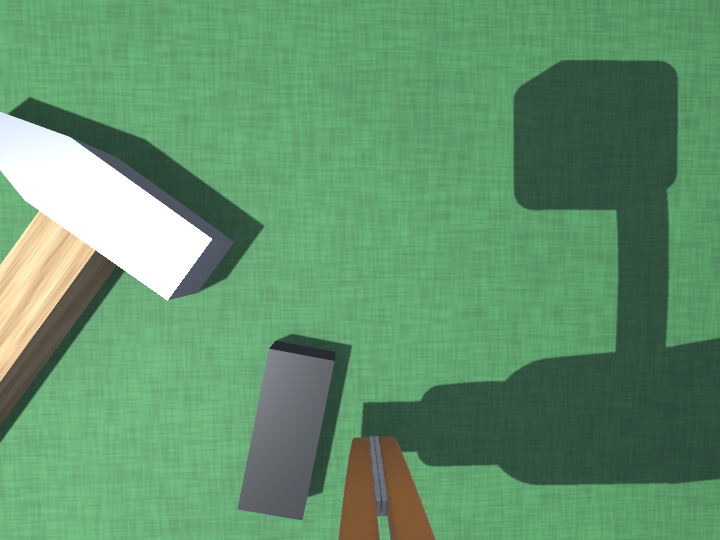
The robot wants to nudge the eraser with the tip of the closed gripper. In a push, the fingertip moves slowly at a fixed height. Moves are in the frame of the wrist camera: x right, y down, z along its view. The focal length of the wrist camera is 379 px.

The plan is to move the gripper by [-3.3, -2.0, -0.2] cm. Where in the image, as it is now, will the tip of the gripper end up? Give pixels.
[280, 389]

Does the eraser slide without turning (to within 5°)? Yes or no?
No
